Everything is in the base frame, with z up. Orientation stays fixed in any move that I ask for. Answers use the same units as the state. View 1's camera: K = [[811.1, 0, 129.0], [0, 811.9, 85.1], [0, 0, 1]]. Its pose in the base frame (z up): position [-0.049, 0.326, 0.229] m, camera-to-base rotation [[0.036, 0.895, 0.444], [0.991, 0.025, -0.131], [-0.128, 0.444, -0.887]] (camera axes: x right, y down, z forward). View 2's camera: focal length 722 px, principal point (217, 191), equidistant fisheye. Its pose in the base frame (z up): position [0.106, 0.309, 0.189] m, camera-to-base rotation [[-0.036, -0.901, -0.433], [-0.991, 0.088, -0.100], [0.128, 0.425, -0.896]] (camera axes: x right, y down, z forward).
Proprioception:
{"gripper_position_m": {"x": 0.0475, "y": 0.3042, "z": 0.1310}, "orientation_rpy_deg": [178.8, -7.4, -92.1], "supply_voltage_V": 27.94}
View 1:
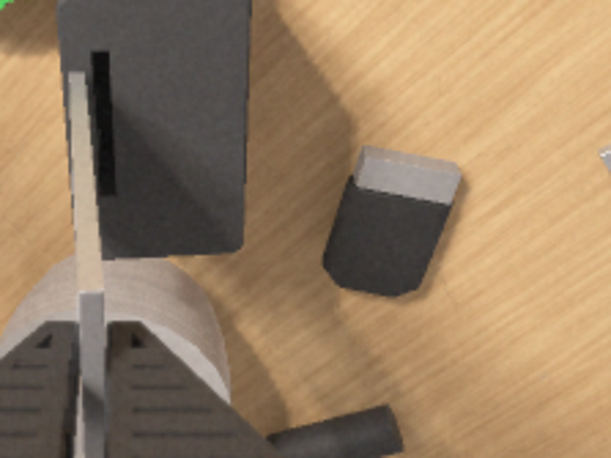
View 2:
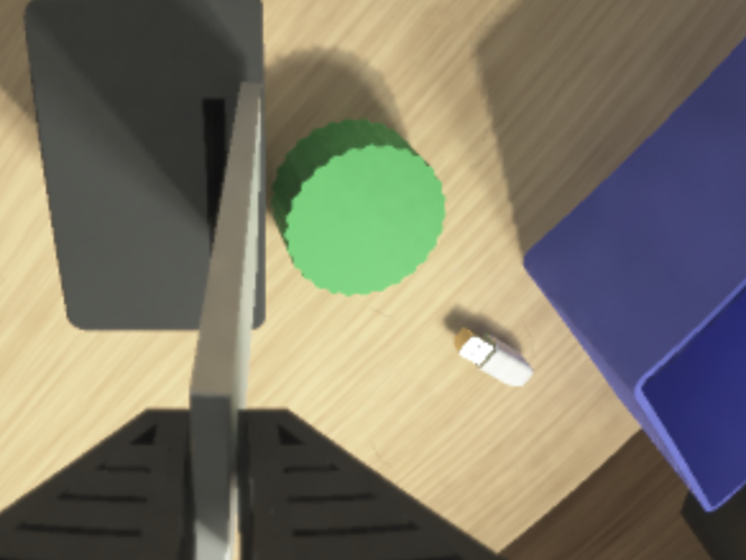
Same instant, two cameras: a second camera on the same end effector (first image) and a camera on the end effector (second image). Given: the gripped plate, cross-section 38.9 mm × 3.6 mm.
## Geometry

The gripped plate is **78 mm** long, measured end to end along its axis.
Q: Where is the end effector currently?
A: {"x": 0.0475, "y": 0.3042, "z": 0.1310}
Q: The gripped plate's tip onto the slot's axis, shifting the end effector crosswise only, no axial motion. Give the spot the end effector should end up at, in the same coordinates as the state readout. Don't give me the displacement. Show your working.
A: Now at {"x": 0.0475, "y": 0.3042, "z": 0.1310}
Move by {"x": -0.0041, "y": 0.0061, "z": -0.0010}
x: 0.0475 - 0.0041 = 0.0434
y: 0.3042 + 0.0061 = 0.3103
z: 0.1310 - 0.0010 = 0.1300
Final answer: {"x": 0.0434, "y": 0.3103, "z": 0.1300}
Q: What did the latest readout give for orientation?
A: [178.8, -7.4, -92.1]
